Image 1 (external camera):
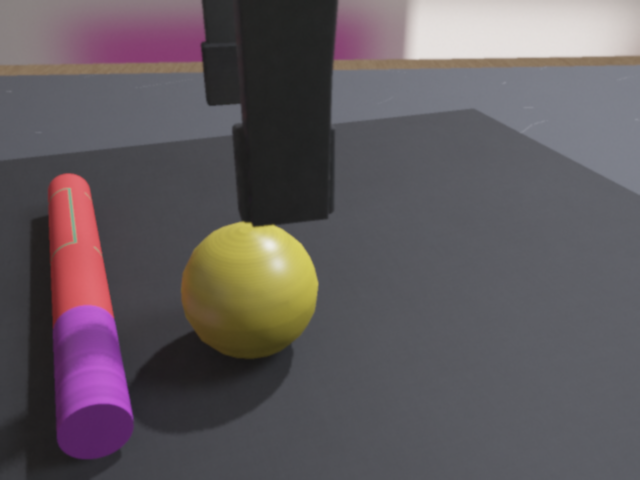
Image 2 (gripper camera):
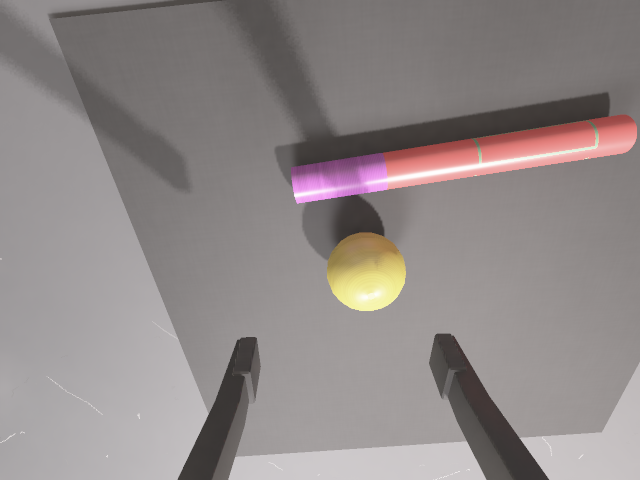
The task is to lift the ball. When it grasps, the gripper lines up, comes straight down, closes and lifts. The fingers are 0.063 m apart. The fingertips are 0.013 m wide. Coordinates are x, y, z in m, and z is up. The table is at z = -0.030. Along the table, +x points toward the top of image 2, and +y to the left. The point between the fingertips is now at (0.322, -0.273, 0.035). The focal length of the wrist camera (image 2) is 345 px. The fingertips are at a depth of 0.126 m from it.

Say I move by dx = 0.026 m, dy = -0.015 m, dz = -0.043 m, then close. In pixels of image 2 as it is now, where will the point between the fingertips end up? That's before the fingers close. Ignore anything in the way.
(373, 232)

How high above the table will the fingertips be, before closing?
0.022 m

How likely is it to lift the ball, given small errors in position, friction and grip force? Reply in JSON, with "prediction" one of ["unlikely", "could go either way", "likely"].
{"prediction": "unlikely"}
